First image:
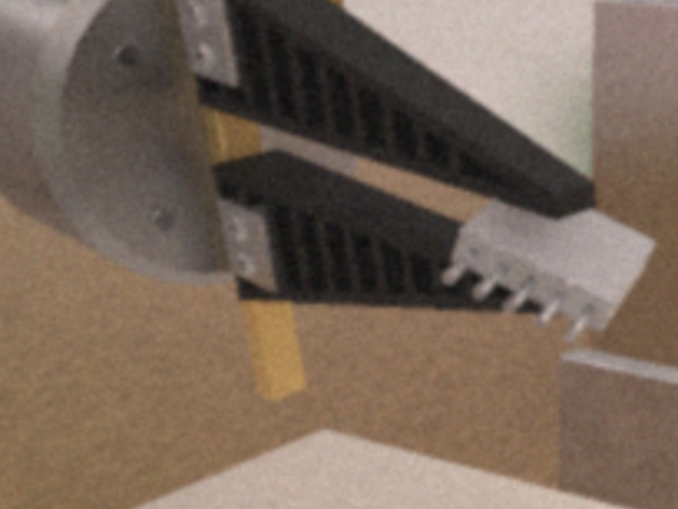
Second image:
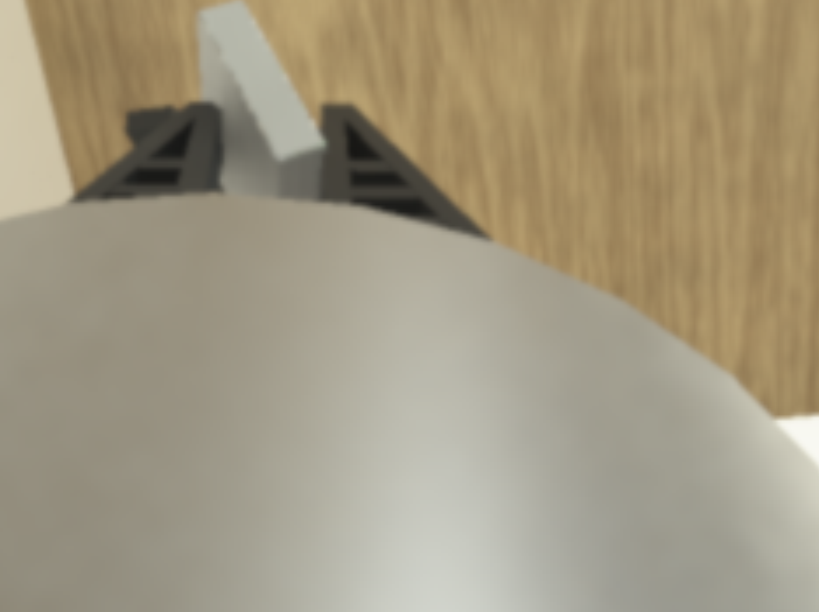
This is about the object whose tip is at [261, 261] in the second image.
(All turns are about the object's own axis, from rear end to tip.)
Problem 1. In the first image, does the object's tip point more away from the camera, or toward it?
Toward
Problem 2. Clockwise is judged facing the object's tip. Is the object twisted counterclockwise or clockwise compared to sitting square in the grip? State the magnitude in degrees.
24° clockwise
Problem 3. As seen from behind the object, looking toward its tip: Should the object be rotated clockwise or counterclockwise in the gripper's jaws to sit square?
Clockwise
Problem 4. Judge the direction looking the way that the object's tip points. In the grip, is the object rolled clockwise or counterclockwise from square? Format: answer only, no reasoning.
Counterclockwise
